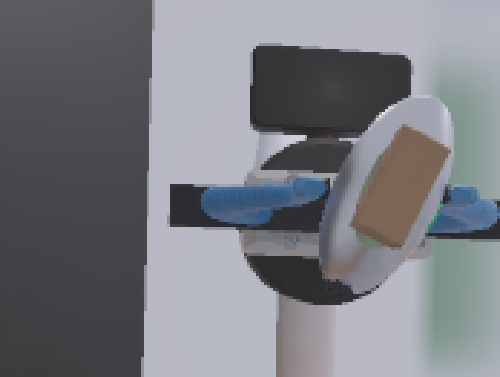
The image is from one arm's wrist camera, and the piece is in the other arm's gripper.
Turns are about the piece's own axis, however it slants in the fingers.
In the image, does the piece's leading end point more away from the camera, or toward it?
Toward
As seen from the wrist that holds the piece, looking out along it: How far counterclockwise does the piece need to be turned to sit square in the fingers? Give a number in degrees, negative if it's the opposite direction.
-25
